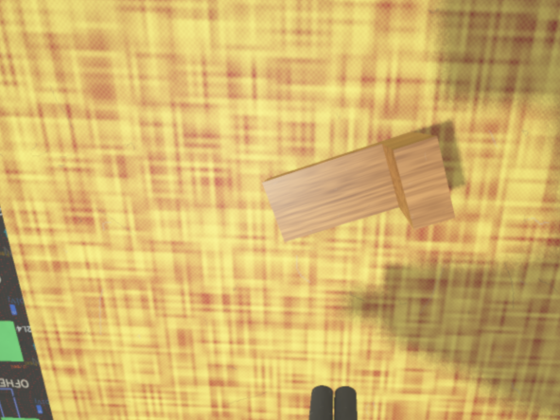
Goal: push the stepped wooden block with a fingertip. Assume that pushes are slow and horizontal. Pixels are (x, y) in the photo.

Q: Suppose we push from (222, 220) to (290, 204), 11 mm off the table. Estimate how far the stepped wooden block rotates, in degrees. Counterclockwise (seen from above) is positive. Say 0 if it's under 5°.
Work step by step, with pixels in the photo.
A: In the photo, it goes mostly right.
The center of mass is at (370, 184).
The push's line passes through the center of mass.
Pushing right, through the center of mass, slides it with almost no turn.
Answer: 0
